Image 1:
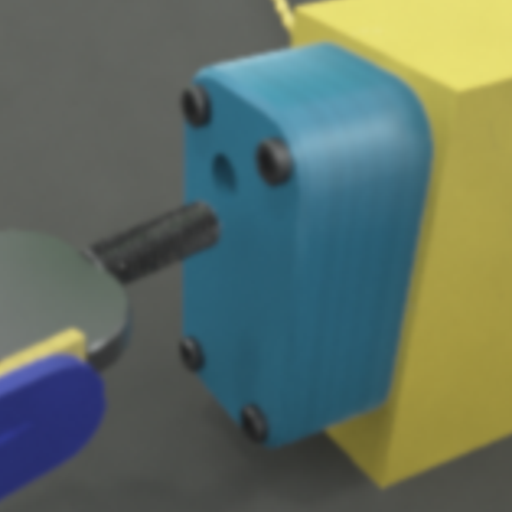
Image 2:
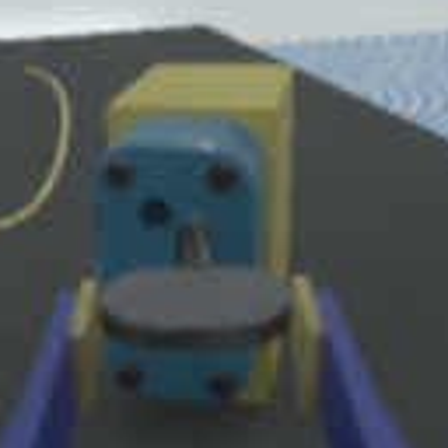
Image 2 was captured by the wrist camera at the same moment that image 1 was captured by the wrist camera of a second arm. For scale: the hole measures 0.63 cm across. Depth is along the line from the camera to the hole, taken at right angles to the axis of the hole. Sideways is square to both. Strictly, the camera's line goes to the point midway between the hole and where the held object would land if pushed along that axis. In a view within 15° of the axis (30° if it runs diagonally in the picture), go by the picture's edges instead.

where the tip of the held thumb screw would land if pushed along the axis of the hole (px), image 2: x=200, y=219

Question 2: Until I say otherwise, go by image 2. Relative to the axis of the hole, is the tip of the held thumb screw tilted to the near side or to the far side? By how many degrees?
far side, 5°
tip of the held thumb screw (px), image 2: x=193, y=234
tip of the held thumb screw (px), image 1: x=206, y=223
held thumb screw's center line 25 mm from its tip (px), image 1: x=31, y=298
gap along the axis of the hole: 7.3 mm
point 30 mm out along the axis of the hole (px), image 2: x=110, y=285
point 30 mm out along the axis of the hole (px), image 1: x=6, y=235
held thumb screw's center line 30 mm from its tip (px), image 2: x=194, y=318
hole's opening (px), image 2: x=155, y=214
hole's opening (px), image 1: x=224, y=177
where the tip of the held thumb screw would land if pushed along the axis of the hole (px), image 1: x=257, y=208
